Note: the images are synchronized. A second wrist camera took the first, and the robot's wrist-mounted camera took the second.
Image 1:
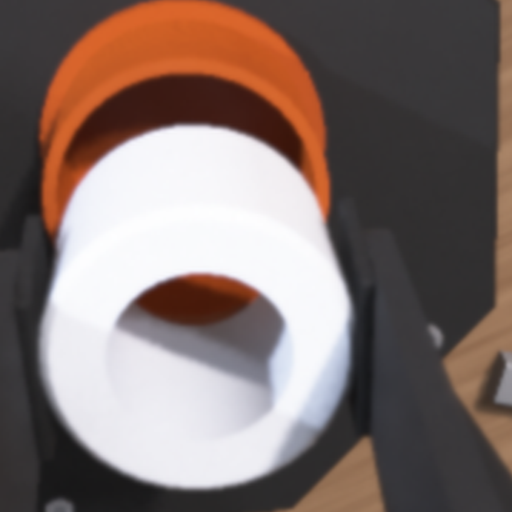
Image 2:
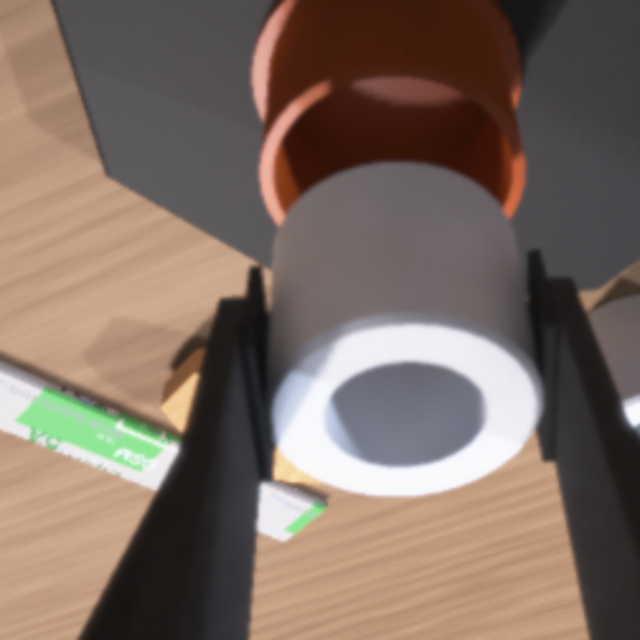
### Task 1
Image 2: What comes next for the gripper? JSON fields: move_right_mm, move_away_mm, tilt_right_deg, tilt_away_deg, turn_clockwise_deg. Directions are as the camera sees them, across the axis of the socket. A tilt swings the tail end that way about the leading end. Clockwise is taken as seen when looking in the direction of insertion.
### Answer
{"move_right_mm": 0.4, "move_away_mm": 0.5, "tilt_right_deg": 0, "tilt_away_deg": 0, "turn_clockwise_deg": 0}
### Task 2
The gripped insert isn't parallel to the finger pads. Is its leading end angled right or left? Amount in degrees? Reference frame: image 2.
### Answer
0.0 degrees
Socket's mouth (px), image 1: (187, 199)
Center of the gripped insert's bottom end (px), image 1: (194, 254)
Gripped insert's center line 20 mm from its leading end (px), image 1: (199, 340)
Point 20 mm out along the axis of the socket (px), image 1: (191, 267)
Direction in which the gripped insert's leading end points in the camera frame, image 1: [-0.09, -0.39, 0.92]
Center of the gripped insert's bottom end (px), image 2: (396, 259)
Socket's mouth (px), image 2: (394, 179)
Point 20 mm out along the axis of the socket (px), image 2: (400, 290)
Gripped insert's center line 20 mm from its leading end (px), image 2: (404, 390)
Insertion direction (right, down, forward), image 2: [-0.09, -0.70, 0.71]
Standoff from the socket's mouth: 15 mm
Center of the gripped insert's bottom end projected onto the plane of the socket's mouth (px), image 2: (391, 176)
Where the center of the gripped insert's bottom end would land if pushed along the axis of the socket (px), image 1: (190, 203)
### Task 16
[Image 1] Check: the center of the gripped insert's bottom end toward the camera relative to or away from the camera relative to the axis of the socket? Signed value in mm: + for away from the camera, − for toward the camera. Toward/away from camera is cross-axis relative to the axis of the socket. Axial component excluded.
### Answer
+1
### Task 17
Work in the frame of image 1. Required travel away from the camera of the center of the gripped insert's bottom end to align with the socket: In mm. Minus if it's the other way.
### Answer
-1
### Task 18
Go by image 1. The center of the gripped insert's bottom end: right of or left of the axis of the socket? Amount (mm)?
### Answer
0 mm
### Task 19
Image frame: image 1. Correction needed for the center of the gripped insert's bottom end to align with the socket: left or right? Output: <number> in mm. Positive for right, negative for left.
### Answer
0
